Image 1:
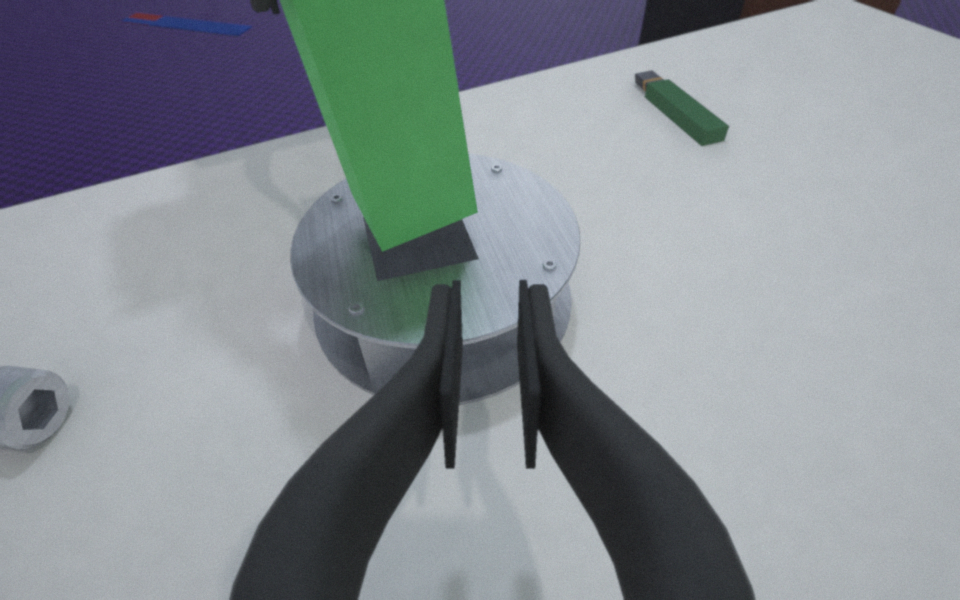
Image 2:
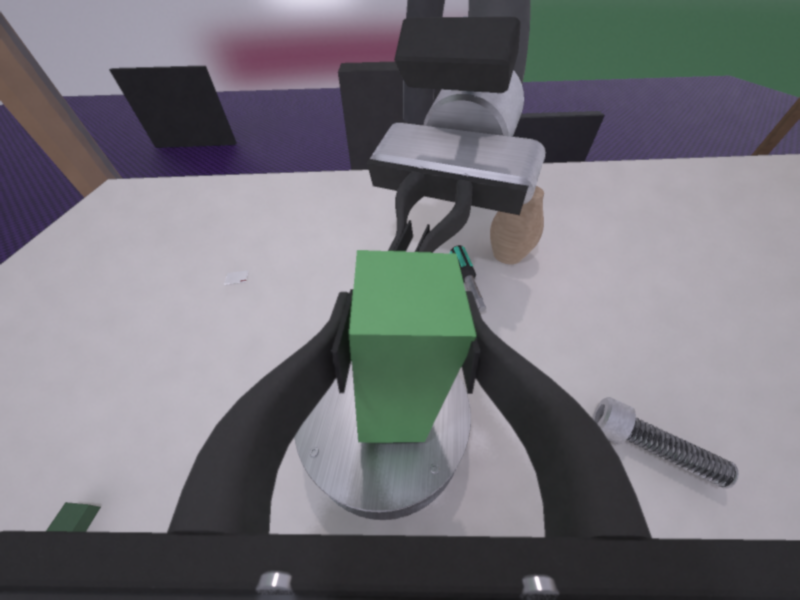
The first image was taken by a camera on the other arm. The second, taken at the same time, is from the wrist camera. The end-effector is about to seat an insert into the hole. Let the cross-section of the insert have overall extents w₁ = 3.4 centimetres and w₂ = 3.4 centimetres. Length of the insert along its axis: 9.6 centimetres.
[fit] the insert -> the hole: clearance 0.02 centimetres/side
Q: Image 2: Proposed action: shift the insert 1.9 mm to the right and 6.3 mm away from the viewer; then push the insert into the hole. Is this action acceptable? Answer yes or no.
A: No. Swing the insert's rear end 5 degrees to the left, pivoting on its bottom. Roll it 9 degrees clockwise, as seen from its rear end. Then make that move, and guide it straight in.

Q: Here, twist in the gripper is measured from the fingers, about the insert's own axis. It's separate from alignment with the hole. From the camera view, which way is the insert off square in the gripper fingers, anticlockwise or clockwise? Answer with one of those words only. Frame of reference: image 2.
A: anticlockwise

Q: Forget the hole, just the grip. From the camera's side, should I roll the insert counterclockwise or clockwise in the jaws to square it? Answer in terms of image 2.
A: clockwise
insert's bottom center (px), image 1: (412, 203)
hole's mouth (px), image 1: (418, 237)
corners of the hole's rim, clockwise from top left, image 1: (362, 217), (454, 199), (479, 259), (377, 281)
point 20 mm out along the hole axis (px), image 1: (411, 190)
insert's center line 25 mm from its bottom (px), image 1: (395, 140)
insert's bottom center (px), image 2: (391, 408)
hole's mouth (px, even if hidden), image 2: (394, 404)
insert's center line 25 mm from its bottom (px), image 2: (394, 389)
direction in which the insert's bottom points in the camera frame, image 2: [-0.08, 0.65, 0.75]
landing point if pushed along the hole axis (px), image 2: (391, 415)
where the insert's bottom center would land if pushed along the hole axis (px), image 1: (416, 225)
